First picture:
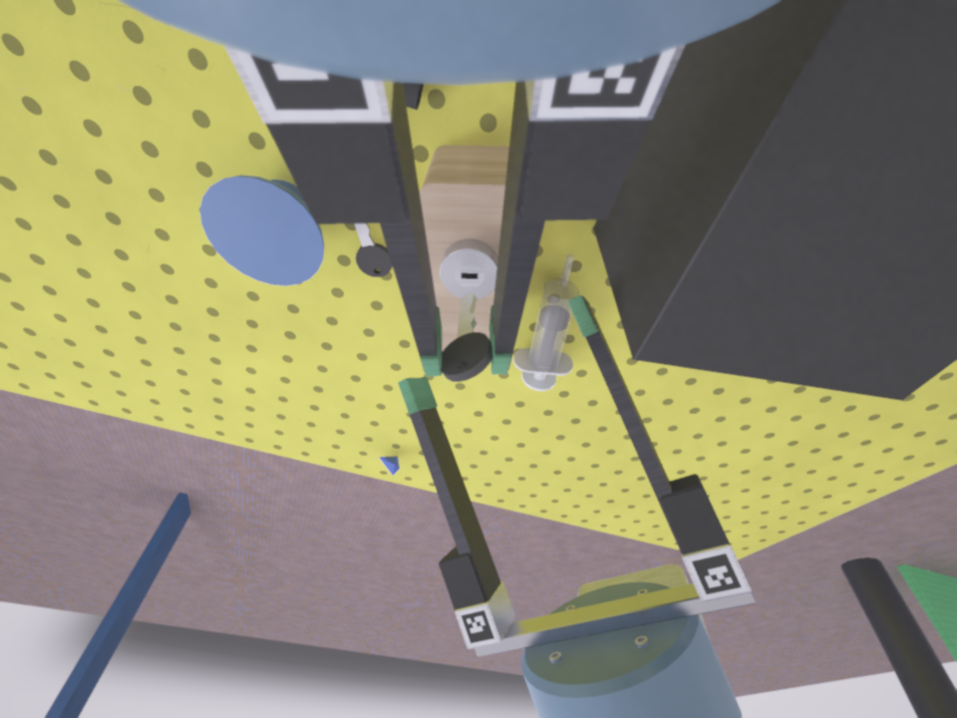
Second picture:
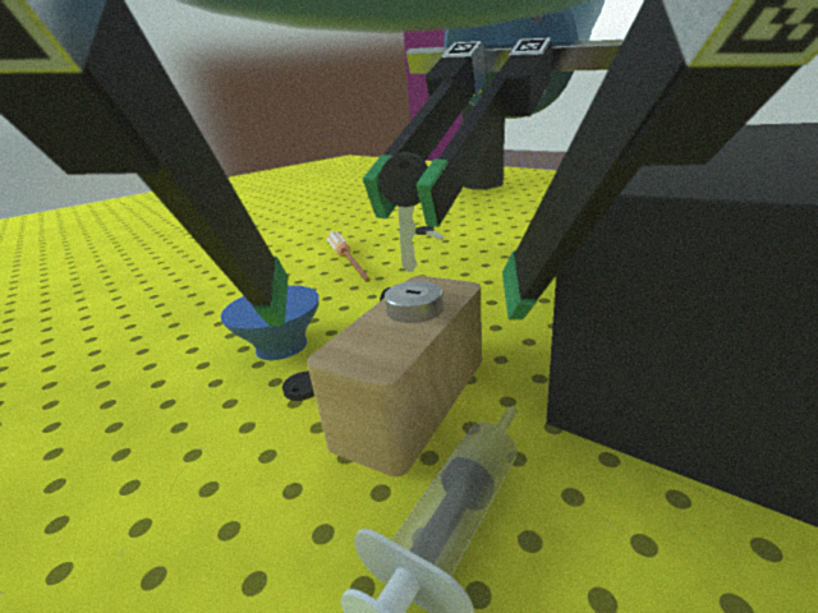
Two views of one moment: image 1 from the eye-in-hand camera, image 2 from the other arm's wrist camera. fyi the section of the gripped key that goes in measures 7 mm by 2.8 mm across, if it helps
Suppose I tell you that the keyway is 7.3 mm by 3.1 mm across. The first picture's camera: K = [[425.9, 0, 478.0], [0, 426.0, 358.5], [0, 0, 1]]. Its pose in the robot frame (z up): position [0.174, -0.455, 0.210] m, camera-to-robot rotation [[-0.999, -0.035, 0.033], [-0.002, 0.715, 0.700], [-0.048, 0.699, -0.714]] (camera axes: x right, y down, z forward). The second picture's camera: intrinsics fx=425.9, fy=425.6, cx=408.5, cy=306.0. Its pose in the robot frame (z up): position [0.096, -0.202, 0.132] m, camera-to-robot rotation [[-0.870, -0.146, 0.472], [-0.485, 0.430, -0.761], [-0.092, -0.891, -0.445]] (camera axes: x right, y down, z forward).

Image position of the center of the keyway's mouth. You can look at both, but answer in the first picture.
(469, 276)
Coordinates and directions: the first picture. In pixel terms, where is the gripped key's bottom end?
(469, 294)
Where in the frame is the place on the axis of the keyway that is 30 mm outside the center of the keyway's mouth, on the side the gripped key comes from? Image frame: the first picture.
(464, 319)
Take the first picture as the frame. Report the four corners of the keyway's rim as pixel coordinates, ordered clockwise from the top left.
(460, 272), (477, 273), (477, 279), (461, 278)
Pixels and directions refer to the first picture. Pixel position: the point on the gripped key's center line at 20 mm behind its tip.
(467, 324)
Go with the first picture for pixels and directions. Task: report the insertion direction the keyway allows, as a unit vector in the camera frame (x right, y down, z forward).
[0.05, -0.70, 0.71]
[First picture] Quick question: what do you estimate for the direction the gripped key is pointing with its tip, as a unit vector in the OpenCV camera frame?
[0.02, -0.68, 0.73]
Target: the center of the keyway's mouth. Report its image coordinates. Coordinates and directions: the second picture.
(413, 292)
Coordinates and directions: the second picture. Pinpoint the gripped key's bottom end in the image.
(410, 271)
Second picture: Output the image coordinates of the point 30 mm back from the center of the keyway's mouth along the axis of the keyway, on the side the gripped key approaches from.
(407, 227)
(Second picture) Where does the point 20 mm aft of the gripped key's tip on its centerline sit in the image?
(407, 225)
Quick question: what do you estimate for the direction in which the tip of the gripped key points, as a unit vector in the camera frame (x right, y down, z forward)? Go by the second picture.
[0.06, 0.90, 0.44]
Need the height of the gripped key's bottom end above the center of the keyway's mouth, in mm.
11 mm
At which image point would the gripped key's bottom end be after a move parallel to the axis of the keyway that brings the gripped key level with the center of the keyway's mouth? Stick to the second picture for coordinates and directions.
(412, 294)
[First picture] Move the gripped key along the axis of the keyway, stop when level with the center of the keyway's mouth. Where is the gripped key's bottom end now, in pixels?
(471, 279)
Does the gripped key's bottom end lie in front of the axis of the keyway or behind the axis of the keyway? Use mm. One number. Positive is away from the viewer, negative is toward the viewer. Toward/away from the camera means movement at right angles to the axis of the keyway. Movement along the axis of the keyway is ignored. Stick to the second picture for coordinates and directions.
-2
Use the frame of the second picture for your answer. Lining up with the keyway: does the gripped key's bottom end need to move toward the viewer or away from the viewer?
Away
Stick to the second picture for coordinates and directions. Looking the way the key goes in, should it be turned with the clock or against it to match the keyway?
With it
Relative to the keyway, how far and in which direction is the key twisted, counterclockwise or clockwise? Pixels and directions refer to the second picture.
It's twisted 27° counterclockwise.
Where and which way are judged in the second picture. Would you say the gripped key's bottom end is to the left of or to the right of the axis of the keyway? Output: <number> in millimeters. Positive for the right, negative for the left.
0
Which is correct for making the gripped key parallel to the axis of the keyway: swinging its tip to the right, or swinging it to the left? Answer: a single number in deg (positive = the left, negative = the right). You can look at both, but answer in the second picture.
-2
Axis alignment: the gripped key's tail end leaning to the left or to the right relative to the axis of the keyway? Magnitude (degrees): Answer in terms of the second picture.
Right, 2°
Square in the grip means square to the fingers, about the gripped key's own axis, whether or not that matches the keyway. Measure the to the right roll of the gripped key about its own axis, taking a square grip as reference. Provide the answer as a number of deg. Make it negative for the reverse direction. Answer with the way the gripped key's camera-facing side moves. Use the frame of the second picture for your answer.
27
